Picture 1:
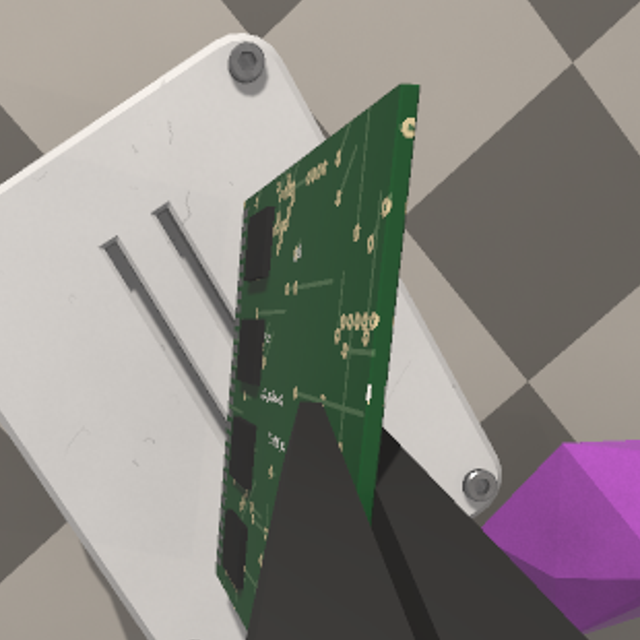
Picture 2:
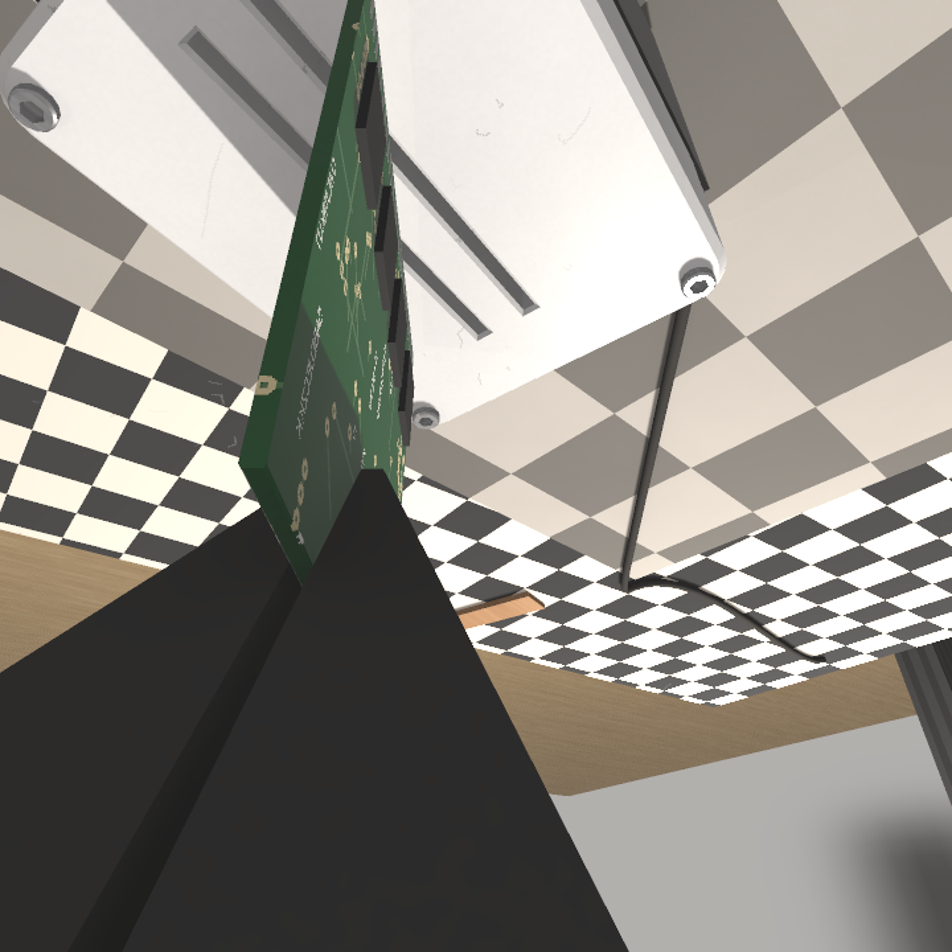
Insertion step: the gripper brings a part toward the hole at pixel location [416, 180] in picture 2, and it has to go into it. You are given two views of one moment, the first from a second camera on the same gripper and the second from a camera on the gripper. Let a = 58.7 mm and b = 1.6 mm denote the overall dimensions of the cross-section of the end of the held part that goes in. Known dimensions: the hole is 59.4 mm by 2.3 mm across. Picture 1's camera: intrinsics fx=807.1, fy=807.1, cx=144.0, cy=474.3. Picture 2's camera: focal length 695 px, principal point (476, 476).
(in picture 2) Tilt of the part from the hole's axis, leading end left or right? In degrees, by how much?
2 degrees right

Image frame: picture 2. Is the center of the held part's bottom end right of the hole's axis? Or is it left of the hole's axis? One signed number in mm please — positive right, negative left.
-3.2

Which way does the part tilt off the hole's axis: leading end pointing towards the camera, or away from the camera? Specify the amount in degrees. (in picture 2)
2 degrees towards

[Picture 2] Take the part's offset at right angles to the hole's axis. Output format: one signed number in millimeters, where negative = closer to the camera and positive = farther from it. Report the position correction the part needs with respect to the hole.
-2.5

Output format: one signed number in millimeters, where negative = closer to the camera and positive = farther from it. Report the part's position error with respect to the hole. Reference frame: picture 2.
2.5

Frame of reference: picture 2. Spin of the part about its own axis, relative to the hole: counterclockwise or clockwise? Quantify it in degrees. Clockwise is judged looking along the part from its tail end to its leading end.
36 degrees clockwise
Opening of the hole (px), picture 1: (208, 403)
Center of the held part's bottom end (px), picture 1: (233, 395)
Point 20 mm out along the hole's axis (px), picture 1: (224, 420)
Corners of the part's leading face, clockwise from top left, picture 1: (243, 208), (253, 209), (225, 567), (215, 567)
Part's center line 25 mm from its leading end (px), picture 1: (269, 411)
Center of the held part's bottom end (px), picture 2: (392, 211)
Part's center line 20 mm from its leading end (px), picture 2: (379, 315)
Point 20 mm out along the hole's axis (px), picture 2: (413, 275)
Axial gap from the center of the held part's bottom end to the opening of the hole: 4.1 mm
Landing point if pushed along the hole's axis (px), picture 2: (393, 194)
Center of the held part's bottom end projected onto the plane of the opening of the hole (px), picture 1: (230, 392)

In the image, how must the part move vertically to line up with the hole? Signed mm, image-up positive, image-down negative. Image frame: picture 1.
-1.8 mm

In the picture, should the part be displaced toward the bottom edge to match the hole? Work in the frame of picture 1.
Yes

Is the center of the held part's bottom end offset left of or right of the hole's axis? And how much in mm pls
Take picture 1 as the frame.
3.6 mm right

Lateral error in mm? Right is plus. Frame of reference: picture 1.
3.6 mm
